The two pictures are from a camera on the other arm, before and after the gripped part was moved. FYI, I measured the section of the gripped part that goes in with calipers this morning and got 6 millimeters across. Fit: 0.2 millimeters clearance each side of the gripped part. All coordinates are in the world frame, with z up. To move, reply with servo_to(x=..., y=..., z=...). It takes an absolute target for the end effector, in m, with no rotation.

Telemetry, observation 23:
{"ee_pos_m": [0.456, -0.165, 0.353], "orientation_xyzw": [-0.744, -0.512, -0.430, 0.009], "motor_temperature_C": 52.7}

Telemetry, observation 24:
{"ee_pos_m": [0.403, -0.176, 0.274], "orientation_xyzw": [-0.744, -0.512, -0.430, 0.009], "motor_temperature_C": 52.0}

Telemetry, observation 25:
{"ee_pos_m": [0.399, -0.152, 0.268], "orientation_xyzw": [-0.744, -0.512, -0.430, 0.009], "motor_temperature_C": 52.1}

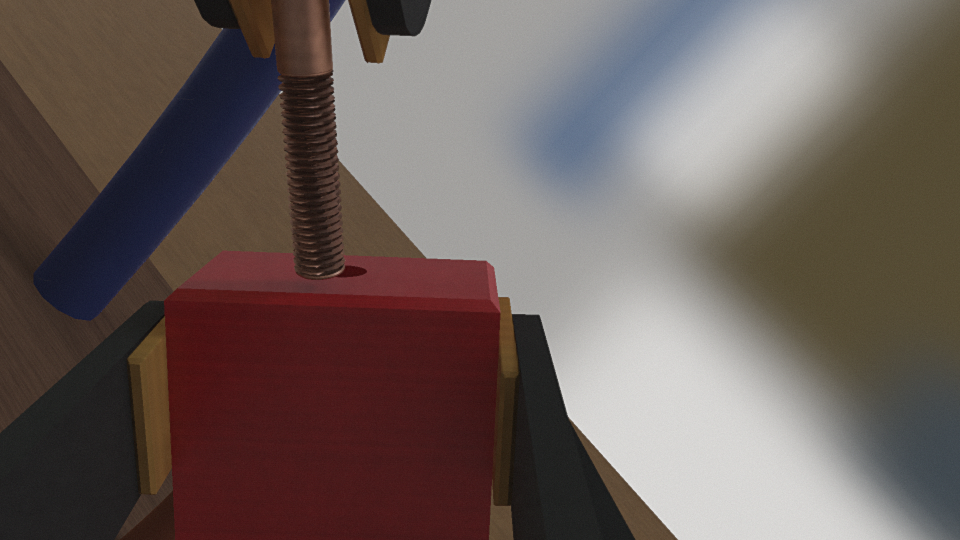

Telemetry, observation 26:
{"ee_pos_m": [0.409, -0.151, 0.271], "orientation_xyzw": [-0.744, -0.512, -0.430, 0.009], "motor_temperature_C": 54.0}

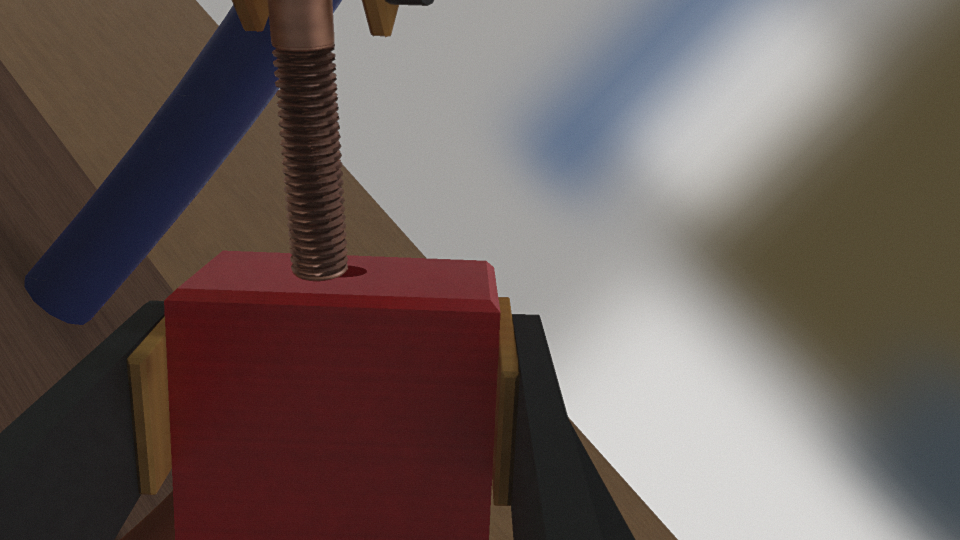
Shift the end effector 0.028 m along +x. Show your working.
Now at [0.409, -0.151, 0.271]
Move by [0.028, 0.000, 0.000]
x: 0.409 + 0.028 = 0.437
y: -0.151 + 0.000 = -0.151
z: 0.271 + 0.000 = 0.271
So: servo_to(x=0.437, y=-0.151, z=0.271)
